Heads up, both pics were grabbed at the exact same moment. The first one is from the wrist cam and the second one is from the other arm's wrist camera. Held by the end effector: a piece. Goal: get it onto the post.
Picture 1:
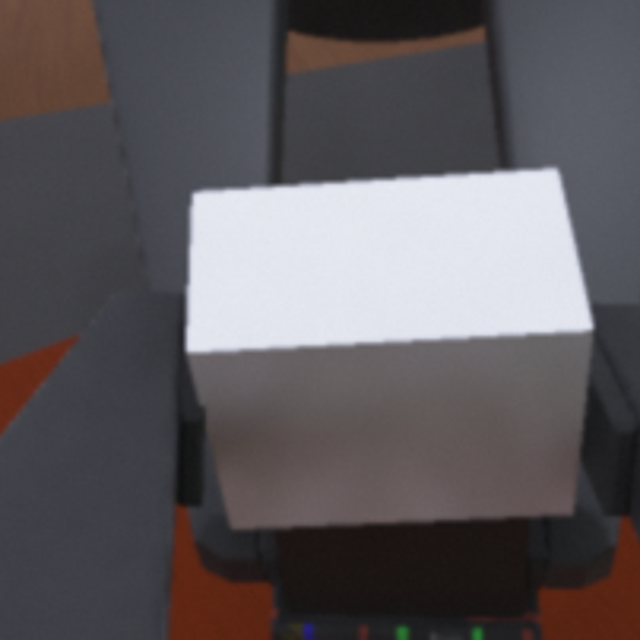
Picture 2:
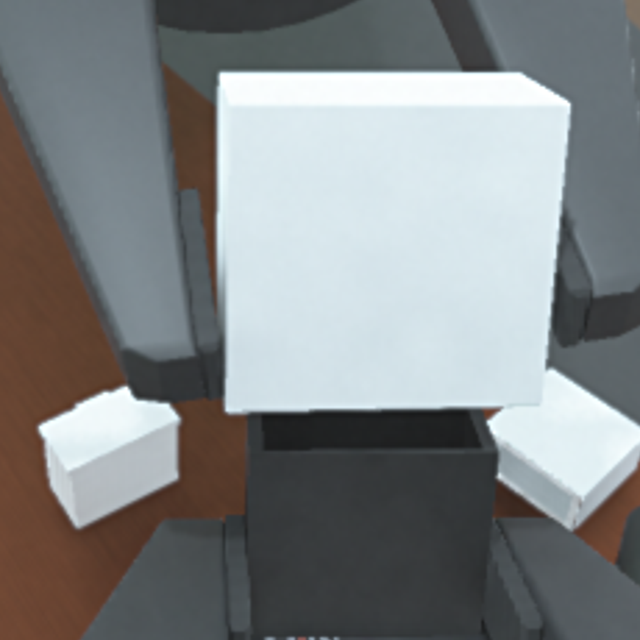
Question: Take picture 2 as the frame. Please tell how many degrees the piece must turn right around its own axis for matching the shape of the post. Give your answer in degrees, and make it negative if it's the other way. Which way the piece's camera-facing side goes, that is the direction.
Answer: -3.1
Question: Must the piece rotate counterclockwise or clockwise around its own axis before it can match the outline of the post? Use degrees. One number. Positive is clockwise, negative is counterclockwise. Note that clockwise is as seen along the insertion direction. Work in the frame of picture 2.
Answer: +3.1
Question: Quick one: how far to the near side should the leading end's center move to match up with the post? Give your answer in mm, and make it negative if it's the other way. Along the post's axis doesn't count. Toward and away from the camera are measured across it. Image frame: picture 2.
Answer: +2
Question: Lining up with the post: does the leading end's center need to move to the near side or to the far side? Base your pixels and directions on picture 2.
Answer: Near side
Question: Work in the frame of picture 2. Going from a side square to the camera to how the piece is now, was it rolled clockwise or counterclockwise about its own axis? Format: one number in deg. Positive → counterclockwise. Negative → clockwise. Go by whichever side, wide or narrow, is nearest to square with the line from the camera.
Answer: +11.9
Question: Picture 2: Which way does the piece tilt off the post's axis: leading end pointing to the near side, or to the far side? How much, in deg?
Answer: Near side, 5.1°
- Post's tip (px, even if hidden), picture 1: [396, 451]
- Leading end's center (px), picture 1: [393, 443]
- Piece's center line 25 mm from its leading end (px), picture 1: [381, 276]
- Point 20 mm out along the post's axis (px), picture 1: [389, 309]
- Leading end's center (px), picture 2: [370, 377]
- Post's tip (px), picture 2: [368, 427]
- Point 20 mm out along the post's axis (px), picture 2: [380, 230]
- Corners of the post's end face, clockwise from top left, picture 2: [246, 404], [479, 403], [499, 452], [248, 453]
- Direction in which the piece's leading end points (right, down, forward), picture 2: [-0.01, 0.96, 0.28]
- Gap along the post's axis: 4 mm
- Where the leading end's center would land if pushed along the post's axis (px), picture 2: [368, 416]
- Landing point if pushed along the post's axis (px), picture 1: [395, 471]
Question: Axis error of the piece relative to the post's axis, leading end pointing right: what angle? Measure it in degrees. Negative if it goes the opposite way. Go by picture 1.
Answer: +0.5
